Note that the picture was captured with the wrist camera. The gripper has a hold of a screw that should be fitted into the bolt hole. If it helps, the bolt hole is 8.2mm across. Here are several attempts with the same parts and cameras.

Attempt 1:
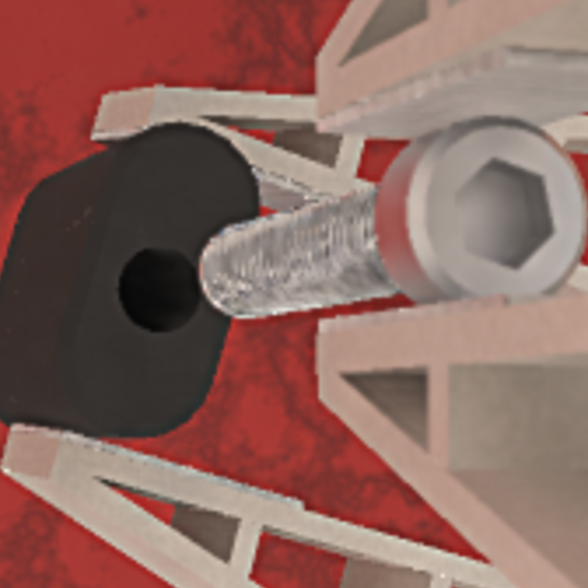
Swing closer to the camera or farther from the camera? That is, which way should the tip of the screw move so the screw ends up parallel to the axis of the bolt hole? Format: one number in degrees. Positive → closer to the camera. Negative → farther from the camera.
0
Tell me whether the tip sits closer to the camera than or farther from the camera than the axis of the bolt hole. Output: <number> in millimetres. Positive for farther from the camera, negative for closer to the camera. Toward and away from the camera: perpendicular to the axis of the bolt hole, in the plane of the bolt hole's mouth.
0.0
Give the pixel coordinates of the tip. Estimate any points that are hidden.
(242, 271)
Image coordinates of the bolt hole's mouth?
(160, 289)
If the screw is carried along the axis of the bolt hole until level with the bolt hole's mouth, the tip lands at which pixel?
(160, 289)

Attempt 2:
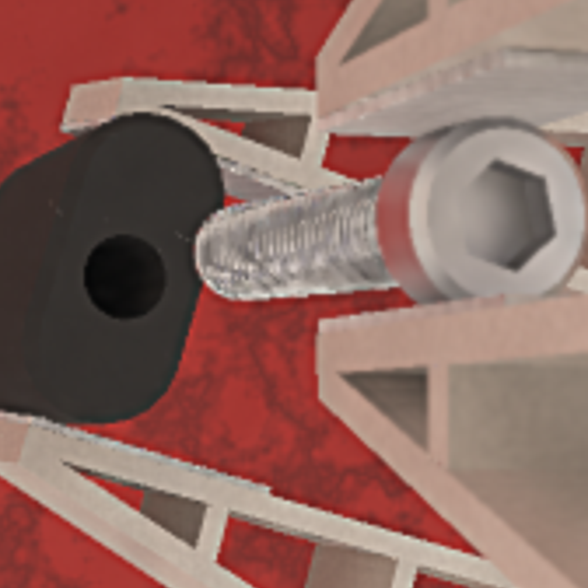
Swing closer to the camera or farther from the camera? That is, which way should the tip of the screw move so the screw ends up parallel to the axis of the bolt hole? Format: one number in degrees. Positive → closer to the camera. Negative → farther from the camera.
0
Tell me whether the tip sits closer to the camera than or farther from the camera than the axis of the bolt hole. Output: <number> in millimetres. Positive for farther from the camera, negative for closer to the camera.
+1.7
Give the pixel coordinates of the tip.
(237, 253)
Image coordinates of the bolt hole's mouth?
(125, 277)
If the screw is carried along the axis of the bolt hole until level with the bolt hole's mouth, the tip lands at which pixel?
(142, 276)

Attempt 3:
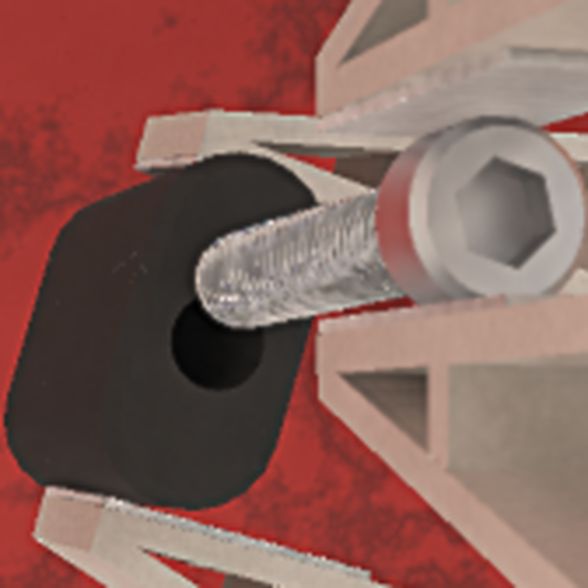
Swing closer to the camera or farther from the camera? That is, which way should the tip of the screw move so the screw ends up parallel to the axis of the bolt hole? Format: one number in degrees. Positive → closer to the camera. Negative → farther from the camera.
-1
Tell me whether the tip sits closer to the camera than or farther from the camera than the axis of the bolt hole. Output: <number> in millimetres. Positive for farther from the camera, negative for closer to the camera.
+2.6
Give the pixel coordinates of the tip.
(238, 281)
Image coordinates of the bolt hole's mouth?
(217, 342)
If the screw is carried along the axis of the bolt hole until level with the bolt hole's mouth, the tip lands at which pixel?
(237, 281)

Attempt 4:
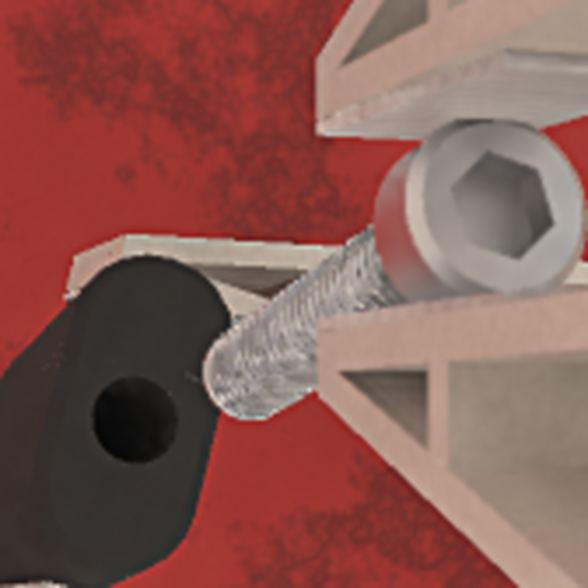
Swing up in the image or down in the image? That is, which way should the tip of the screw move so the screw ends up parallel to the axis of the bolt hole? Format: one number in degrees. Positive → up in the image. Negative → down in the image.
0
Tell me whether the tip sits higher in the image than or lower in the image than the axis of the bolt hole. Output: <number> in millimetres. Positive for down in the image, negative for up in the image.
0.0
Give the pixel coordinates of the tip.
(246, 375)
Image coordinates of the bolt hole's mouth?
(135, 420)
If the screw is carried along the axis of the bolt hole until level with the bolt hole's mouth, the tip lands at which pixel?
(176, 423)

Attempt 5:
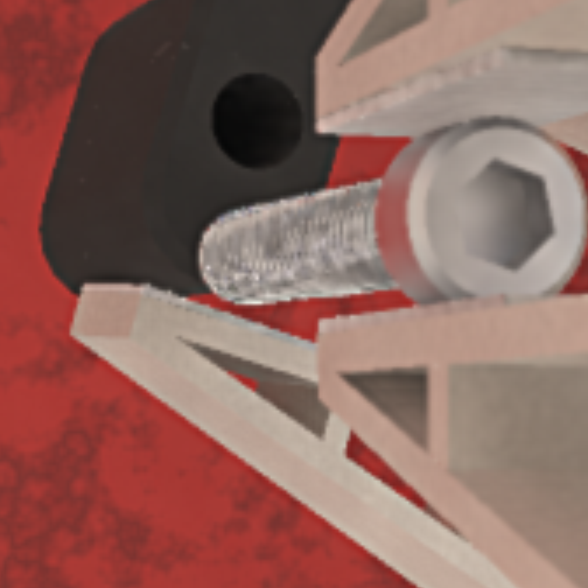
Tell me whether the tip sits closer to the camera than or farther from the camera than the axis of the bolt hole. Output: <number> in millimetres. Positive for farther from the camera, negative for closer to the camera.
-5.4
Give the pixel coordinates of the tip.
(241, 257)
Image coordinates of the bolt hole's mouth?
(257, 121)
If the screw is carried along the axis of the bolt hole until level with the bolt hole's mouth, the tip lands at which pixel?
(236, 258)

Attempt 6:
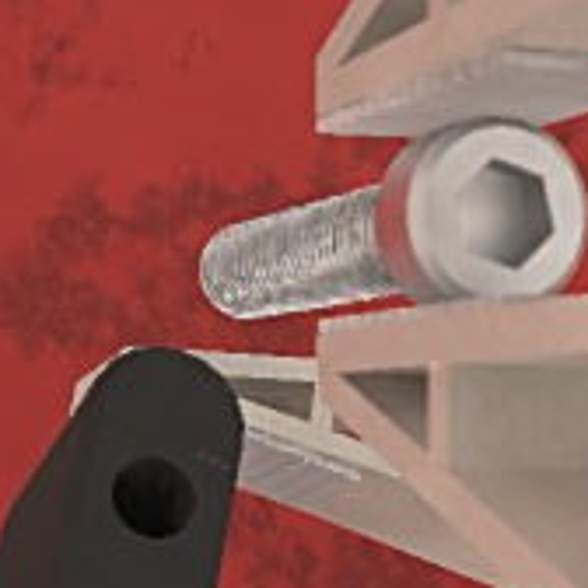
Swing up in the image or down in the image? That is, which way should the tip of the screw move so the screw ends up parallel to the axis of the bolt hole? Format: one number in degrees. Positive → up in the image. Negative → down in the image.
-21
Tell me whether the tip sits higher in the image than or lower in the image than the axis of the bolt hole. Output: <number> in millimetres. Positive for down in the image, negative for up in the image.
-9.2
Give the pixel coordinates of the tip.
(242, 271)
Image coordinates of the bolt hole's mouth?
(153, 497)
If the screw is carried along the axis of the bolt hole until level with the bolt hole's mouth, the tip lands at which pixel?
(143, 406)
